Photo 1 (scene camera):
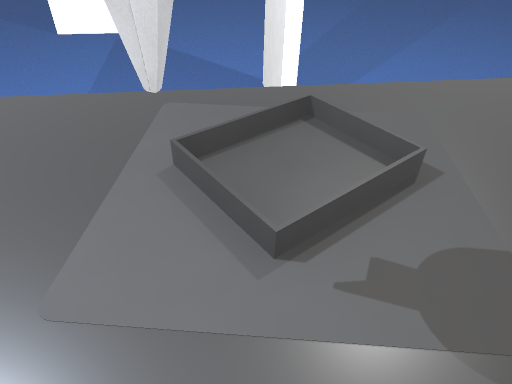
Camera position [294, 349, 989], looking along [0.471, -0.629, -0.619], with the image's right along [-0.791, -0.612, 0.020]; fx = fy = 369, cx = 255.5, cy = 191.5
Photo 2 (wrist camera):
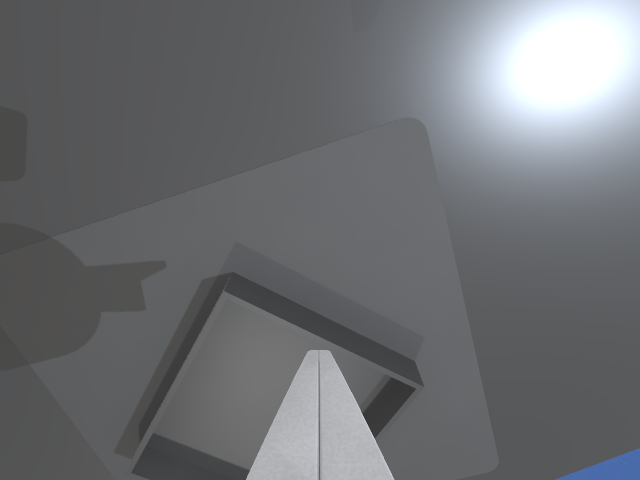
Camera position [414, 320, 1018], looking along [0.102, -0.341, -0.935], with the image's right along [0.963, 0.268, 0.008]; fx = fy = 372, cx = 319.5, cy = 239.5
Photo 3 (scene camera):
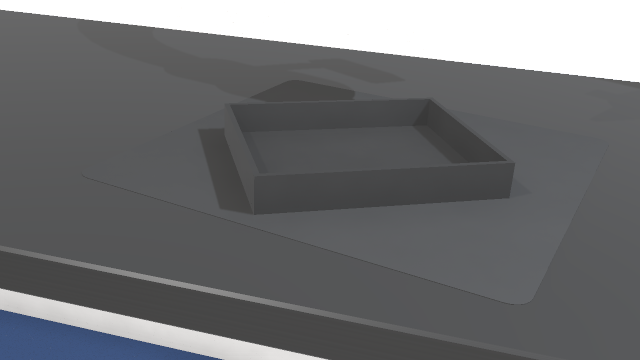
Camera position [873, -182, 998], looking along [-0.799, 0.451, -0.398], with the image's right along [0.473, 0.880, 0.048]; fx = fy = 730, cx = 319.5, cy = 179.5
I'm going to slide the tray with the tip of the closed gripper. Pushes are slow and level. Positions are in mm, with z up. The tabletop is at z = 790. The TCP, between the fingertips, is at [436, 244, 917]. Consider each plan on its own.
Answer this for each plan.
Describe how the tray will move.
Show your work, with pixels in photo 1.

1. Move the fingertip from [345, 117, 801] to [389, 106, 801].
Center of mass: [296, 161]
Path: [382, 213] to [338, 185]
Looking along the push, its line passes 1 mm right of the center of mass.
That leaves almost no lever to turn it.
Answer: It slides along with almost no turn.

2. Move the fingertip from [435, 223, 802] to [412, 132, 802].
Center of mass: [296, 161]
Path: [202, 236] to [298, 188]
Looking along the push, its line passes 36 mm right of the center of mass.
Pushing on the right turns it counterclockwise.
Answer: It slides, and turns counterclockwise by about 15° (seen from above).

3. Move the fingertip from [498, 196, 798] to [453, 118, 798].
Center of mass: [296, 161]
Path: [171, 188] to [268, 167]
The line of the push goes through the center of mass.
That leaves almost no lever to turn it.
Answer: It slides along with almost no turn.

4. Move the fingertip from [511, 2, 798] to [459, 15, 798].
Center of mass: [296, 161]
Path: [287, 107] to [320, 124]
Looking along the push, its line passes 71 mm left of the center of mass.
Pushing on the left turns it clockwise.
Answer: It slides, and turns clockwise by about 15° (seen from above).

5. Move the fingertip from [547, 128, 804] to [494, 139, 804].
Center of mass: [296, 161]
Path: [187, 133] to [220, 155]
Looking along the push, its line passes 55 mm right of the center of mass.
Pushing on the right turns it counterclockwise.
Answer: It slides, and turns counterclockwise by about 10° (seen from above).

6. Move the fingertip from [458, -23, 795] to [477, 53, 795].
Center of mass: [296, 161]
Path: [336, 115] to [286, 135]
Looking along the push, its line passes 47 mm right of the center of mass.
Pushing on the right turns it counterclockwise.
Answer: It slides, and turns counterclockwise by about 20° (seen from above).
